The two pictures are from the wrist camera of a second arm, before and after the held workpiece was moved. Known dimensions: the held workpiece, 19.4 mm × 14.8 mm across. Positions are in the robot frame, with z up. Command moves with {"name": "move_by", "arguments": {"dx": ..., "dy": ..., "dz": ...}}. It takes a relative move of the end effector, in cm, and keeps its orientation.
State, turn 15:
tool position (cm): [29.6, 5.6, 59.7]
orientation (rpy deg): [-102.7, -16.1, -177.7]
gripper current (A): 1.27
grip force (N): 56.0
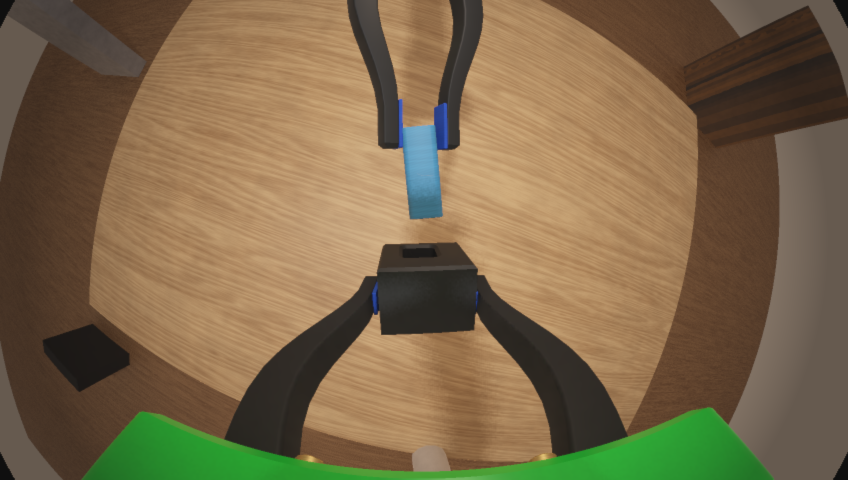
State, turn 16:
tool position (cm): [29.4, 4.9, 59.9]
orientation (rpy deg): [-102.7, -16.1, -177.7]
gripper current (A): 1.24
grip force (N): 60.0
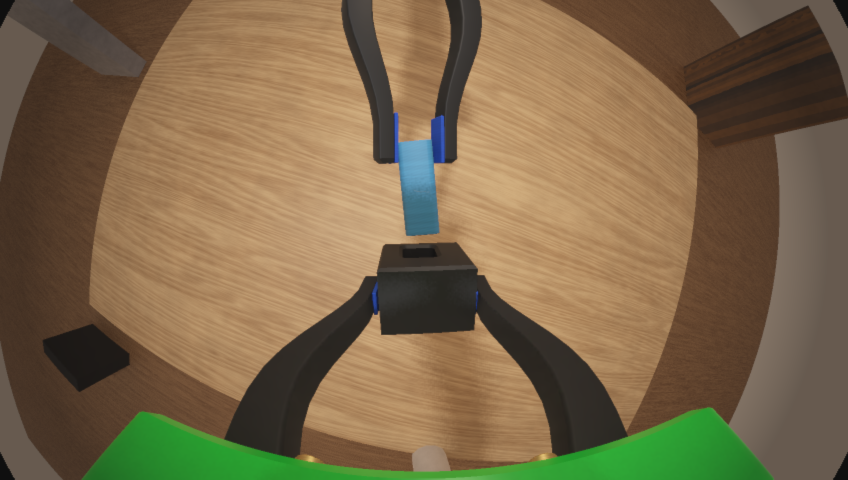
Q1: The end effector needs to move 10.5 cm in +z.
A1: {"name": "move_by", "arguments": {"dx": 0.0, "dy": 0.0, "dz": 10.5}}
